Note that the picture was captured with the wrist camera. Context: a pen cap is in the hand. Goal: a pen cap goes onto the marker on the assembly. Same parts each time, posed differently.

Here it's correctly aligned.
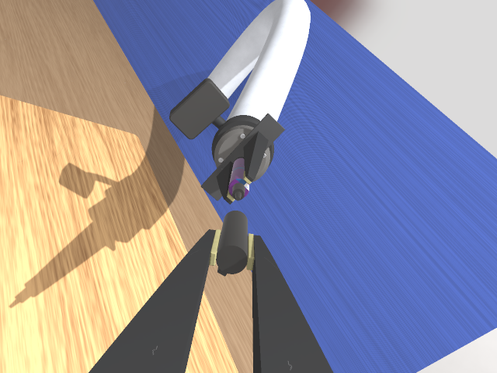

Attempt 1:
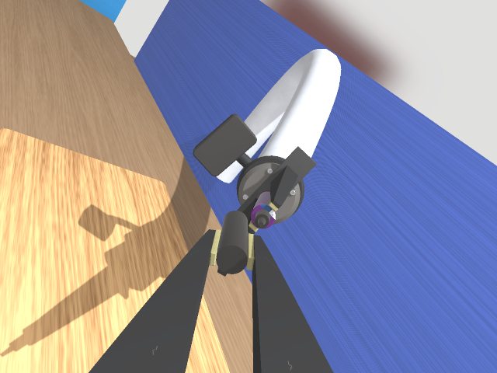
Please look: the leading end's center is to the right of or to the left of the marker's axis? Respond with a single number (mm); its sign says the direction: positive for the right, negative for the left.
-13

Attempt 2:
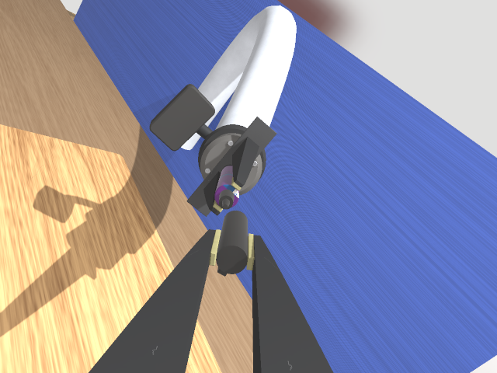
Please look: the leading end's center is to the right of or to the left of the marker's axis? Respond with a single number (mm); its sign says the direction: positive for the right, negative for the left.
6

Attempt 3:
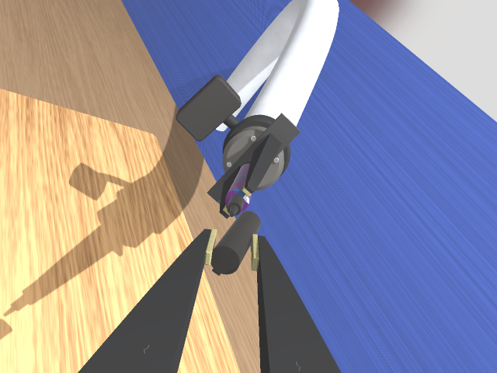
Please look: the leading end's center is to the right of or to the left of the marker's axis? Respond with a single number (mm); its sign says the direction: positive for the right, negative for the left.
10

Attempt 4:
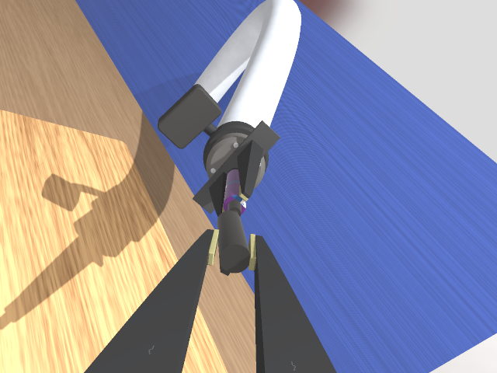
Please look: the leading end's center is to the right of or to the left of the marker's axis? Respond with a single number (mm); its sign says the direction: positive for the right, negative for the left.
-3

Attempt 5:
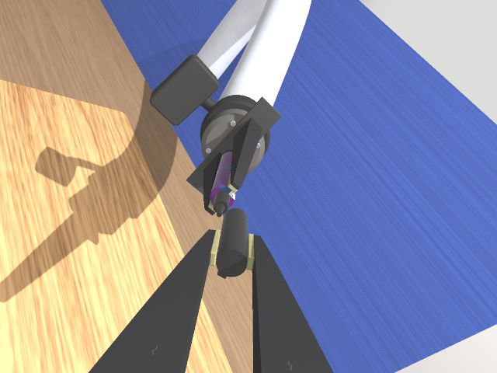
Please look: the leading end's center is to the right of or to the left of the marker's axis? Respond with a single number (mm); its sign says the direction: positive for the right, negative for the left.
9
